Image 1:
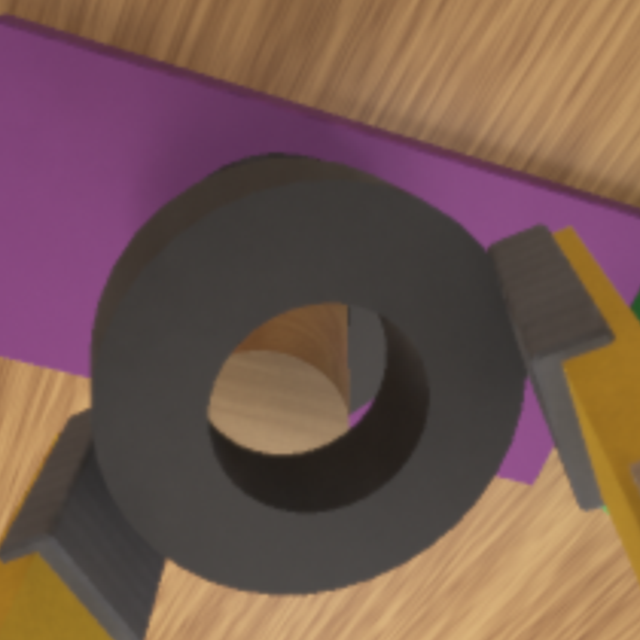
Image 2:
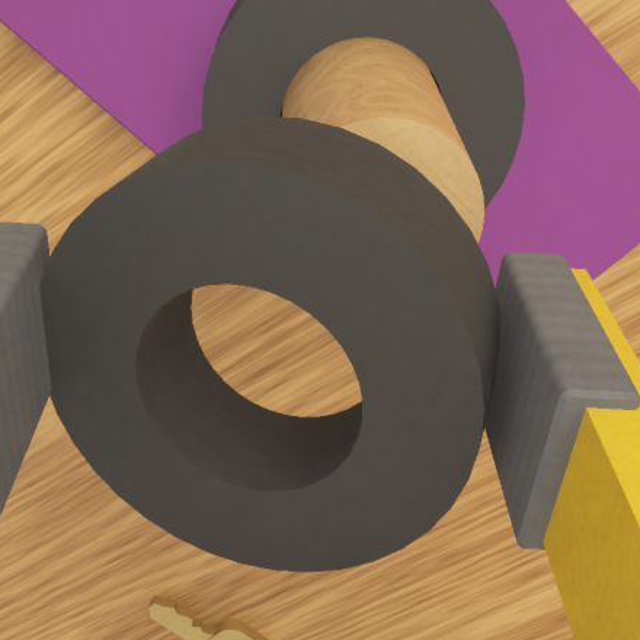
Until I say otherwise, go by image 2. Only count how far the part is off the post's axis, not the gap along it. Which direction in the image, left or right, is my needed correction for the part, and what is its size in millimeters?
Right, 11.5 mm
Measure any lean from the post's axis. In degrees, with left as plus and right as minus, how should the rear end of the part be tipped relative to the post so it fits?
-16.6°
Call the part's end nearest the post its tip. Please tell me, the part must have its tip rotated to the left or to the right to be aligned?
To the left.
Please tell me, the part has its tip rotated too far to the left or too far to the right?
Too far to the right.
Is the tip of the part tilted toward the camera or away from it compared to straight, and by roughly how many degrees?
Away from the camera, 2.9°
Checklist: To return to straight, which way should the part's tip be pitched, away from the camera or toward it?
The tip should be pitched 2.9° toward the camera.
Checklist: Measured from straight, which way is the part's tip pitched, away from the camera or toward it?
The tip is pitched 2.9° away from the camera.
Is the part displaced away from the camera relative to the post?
Yes
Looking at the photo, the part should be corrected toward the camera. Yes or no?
Yes
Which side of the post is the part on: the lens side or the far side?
the far side
